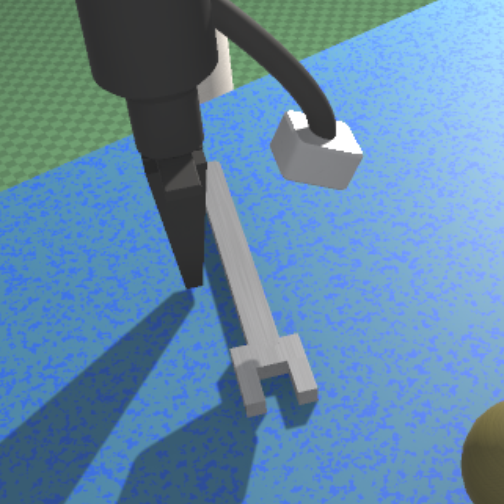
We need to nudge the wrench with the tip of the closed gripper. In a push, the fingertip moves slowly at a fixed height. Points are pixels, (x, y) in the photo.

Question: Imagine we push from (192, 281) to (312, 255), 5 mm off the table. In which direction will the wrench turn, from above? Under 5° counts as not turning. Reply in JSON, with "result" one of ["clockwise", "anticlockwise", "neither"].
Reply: {"result": "clockwise"}
